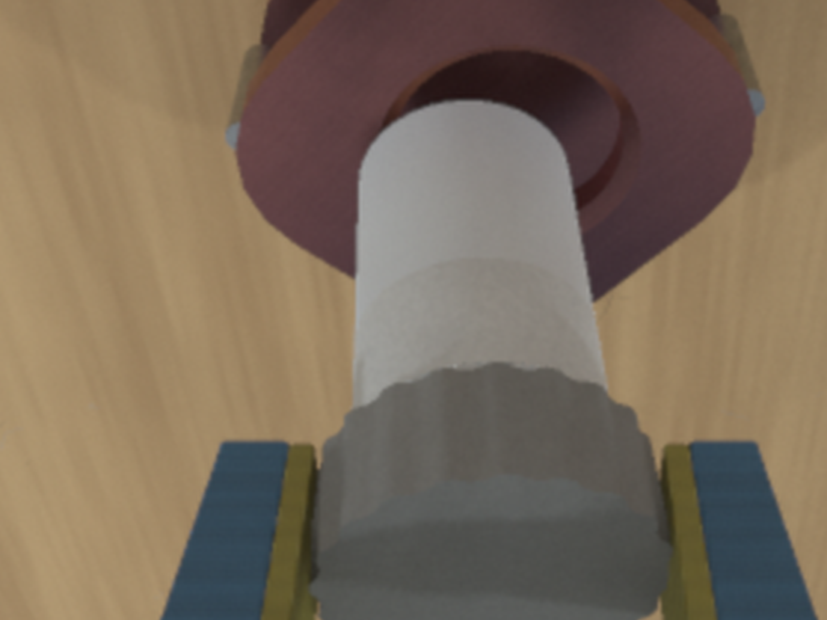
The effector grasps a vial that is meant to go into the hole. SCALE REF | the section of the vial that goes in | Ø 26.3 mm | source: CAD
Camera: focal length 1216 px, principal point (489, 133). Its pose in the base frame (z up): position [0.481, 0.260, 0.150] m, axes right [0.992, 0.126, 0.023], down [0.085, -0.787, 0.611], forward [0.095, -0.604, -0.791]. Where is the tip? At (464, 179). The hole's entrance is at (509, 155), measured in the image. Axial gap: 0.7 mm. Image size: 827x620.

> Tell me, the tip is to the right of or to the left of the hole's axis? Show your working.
Tip at (464, 179), hole at (509, 155)
Gap along the axis ≈ 0.7 mm
Pushed straight in, it lands at (464, 175)
Its miss has a component of 46.2 px left
Scale that way ≈ 7.97 px/mm
Offset = 46.2 / 7.97 = 5.8 mm
So: left
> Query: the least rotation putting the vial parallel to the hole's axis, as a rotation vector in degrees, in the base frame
[-1, -2, 0]
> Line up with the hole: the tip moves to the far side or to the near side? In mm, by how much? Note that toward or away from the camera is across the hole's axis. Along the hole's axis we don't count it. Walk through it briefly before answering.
Tip at (464, 179), hole at (509, 155)
Gap along the axis ≈ 0.7 mm
Pushed straight in, it lands at (464, 175)
Its miss has a component of 18.5 px to the far side
Scale that way ≈ 6.18 px/mm
Offset = 18.5 / 6.18 = 3.0 mm
So: 3.0 mm to the near side
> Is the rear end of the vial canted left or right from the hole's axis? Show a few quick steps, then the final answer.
Tip at (464, 179)
50 mm back along its center line: (489, 527)
If it were straight, that would be at (467, 522)
The difference has a component of 21.5 px right
At about 10.69 px/mm, that's 21.5 / 10.69 = 2.0 mm
Its rear end leans asin(2.0 / 50) = 2° that way, so its tip points left
So: right
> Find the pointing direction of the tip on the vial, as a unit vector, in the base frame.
[-0.04, 0.01, -1.00]
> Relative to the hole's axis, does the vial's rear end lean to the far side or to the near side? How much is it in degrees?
1° to the far side
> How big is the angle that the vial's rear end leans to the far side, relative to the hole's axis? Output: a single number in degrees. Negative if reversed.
1
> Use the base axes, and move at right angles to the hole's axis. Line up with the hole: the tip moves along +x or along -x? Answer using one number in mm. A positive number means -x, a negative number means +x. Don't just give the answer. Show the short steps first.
Move right ≈ 5.8 mm, along [0.99, 0.15, 0.00]
Move to the far side ≈ -3.0 mm, along [0.15, -0.99, 0.00]
x: 5.8 × 0.99 + -3.0 × 0.15 = 5.3 mm
So: -5.3
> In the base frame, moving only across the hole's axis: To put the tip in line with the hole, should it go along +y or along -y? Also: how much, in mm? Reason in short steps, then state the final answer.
Move right ≈ 5.8 mm, along [0.99, 0.15, 0.00]
Move to the far side ≈ -3.0 mm, along [0.15, -0.99, 0.00]
y: 5.8 × 0.15 + -3.0 × -0.99 = 3.8 mm
So: 3.8 mm +y
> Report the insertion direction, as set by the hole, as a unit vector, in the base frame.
[0.00, 0.00, -1.00]
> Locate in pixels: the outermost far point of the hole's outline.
(511, 241)
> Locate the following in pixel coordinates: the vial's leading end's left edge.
(370, 184)
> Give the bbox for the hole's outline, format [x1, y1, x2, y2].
[393, 59, 624, 241]
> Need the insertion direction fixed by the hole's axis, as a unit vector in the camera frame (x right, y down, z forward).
[-0.02, -0.61, 0.79]
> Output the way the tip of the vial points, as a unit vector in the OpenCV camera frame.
[-0.06, -0.62, 0.78]
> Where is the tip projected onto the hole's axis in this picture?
(509, 159)
